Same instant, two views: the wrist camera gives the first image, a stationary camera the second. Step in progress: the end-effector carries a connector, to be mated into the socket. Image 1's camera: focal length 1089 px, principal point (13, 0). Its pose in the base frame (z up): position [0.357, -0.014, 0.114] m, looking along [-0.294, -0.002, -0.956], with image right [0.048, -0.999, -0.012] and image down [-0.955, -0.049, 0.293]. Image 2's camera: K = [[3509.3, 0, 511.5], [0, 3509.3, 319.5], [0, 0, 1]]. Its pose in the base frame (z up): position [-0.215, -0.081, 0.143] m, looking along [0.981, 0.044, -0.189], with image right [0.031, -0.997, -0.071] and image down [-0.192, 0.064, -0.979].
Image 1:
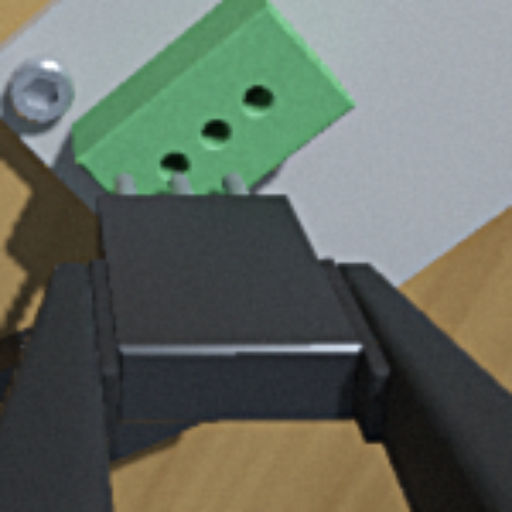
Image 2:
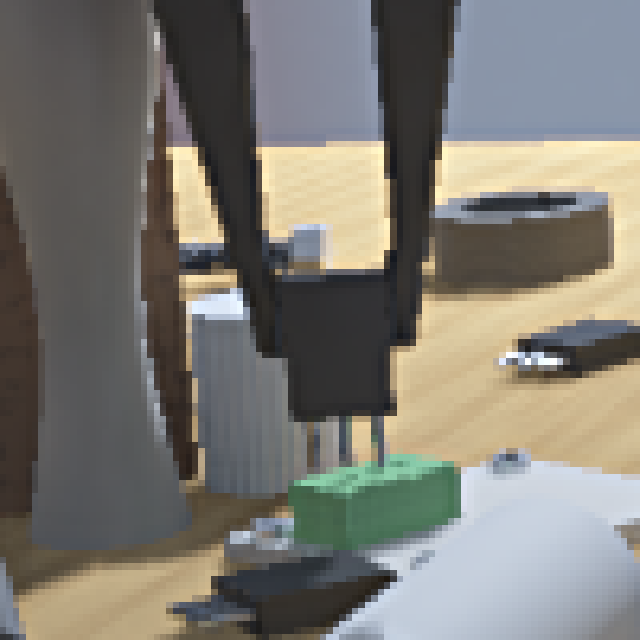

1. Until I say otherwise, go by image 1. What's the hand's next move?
Twist the connector 42 degrees counterclockwise, as seen from its rear end. Move the connector 4.8 mm right and 2.5 mm closer to the camera. Then guide it straight in.
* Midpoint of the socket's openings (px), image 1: (215, 134)
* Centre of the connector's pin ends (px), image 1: (178, 182)
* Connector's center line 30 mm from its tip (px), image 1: (236, 382)
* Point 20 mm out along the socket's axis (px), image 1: (258, 241)
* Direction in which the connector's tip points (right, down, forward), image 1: [0.01, -0.29, 0.96]
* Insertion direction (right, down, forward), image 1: [0.01, -0.29, 0.96]
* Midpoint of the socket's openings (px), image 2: (373, 472)
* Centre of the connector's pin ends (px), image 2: (348, 467)
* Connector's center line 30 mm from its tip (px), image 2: (332, 276)
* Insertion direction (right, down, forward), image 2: [0.07, 0.98, 0.19]
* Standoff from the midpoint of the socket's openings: 2.1 mm
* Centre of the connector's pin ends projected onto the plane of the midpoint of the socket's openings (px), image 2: (349, 480)
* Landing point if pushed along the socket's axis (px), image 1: (175, 172)
